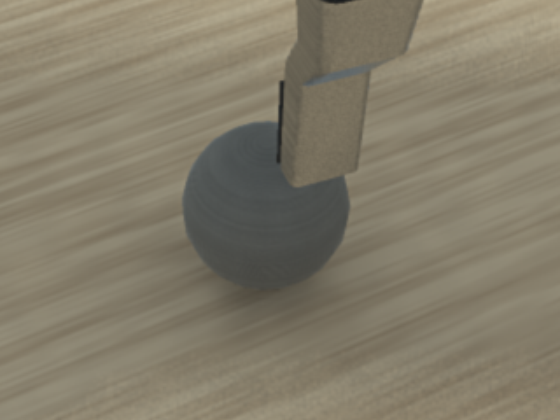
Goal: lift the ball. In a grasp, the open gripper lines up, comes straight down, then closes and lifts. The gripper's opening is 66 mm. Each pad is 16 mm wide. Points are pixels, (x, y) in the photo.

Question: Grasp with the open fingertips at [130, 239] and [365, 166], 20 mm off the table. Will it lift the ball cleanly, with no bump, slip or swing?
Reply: Yes
